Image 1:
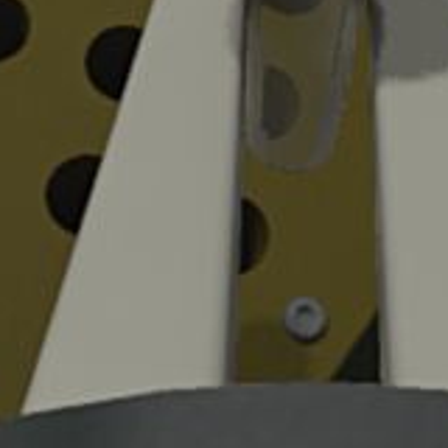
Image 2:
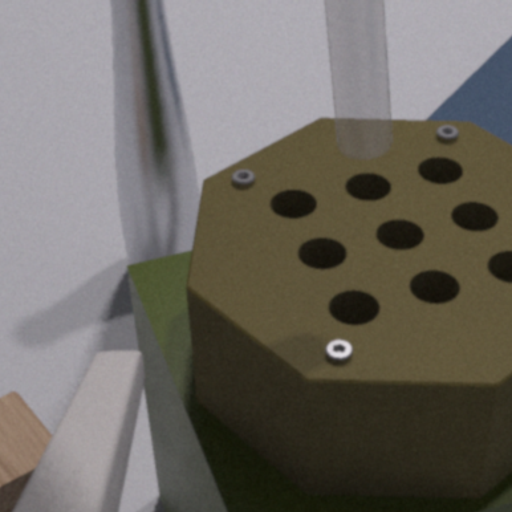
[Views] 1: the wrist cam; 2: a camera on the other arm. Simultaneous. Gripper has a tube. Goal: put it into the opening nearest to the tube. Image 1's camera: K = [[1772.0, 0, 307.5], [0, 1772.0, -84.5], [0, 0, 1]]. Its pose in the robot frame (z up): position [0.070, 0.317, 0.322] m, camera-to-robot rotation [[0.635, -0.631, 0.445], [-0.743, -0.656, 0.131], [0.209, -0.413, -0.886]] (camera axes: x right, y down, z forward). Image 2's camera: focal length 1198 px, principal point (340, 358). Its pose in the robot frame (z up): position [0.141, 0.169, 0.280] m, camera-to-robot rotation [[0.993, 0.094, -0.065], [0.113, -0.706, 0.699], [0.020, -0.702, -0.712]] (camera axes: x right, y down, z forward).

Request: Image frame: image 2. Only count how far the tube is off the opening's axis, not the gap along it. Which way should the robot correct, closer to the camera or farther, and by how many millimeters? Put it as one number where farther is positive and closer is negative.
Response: -0.6 mm

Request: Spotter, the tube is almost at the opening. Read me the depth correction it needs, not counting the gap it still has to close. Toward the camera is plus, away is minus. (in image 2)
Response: +0.6 mm

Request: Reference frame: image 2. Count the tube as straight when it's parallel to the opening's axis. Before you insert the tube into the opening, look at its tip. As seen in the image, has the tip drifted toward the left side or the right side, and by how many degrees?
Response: The right side, 6 degrees

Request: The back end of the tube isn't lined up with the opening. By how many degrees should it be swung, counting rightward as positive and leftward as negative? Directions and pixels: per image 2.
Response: +6°

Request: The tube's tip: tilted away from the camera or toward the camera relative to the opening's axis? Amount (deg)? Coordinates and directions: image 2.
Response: toward, 8°

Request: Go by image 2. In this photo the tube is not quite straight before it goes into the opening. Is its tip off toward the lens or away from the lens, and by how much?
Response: Toward the lens, 8°
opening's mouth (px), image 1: (228, 234)
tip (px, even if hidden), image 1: (291, 129)
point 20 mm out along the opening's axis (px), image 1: (262, 183)
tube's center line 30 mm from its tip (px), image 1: (304, 10)
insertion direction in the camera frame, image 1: [-0.21, 0.41, 0.89]
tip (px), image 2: (365, 147)
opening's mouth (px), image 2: (354, 307)
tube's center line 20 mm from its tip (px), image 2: (356, 27)
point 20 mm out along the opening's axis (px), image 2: (357, 219)
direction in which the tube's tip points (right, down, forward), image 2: [0.08, 0.79, 0.61]
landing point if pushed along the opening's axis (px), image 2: (358, 305)
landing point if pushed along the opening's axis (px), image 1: (228, 224)

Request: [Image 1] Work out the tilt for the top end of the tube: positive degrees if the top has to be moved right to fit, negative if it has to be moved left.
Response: +10°

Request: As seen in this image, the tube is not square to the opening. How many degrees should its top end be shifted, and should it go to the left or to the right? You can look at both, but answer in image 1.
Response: 10 degrees, to the right
